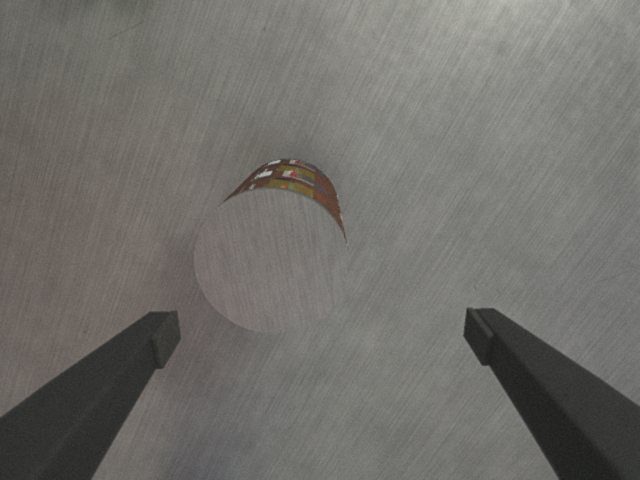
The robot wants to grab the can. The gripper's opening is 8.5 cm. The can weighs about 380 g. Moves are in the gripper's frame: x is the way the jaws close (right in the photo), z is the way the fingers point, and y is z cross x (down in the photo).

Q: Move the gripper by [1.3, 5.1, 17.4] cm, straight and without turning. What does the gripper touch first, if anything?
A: The can

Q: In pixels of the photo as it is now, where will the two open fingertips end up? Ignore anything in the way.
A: [281, 263] and [393, 262]

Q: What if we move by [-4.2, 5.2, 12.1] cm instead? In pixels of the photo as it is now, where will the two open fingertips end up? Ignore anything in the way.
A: [189, 297] and [323, 295]

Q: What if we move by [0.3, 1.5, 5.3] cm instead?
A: [231, 290] and [425, 288]
